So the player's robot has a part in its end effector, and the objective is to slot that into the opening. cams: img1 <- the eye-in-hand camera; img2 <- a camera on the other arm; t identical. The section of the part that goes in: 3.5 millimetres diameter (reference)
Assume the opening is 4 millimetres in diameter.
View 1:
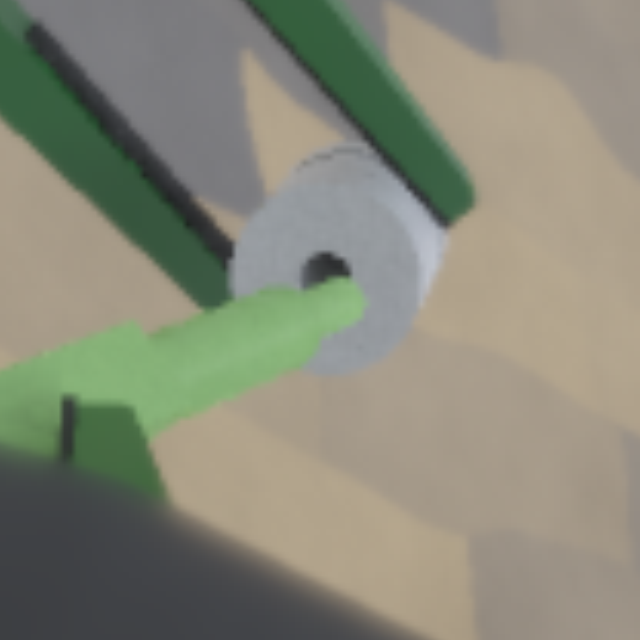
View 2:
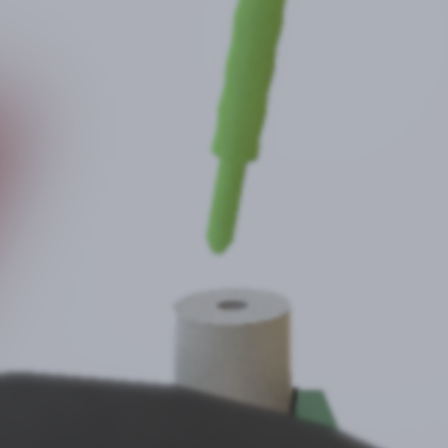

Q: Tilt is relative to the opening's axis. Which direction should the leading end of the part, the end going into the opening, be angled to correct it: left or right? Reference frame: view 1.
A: left
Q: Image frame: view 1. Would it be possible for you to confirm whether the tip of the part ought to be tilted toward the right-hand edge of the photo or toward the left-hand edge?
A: It ought to be tilted toward the left-hand edge.
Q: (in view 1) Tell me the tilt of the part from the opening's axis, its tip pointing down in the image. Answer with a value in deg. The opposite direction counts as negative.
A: 1
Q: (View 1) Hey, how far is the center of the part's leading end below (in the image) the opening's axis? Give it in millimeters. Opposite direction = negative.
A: 0
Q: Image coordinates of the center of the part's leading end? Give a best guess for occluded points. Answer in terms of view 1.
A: (351,297)
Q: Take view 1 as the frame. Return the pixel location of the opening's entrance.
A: (325,279)
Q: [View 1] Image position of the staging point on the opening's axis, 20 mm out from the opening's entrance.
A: (291,333)
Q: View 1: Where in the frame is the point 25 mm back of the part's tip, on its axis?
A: (213,356)
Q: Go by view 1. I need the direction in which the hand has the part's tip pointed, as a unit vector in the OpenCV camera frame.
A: [0.44, 0.03, 0.90]
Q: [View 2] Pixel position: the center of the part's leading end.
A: (217,251)
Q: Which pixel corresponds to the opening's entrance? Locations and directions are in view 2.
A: (232,305)
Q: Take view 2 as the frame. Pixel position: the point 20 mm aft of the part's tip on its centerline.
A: (243,102)
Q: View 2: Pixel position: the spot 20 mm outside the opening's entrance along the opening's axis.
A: (230,145)
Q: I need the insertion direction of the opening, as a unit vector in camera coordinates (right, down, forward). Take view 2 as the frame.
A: [0.00, 0.99, 0.12]
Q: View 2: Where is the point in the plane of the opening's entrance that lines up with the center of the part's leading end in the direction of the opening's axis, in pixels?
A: (217,300)
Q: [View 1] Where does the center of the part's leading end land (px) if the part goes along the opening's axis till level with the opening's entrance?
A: (361,281)
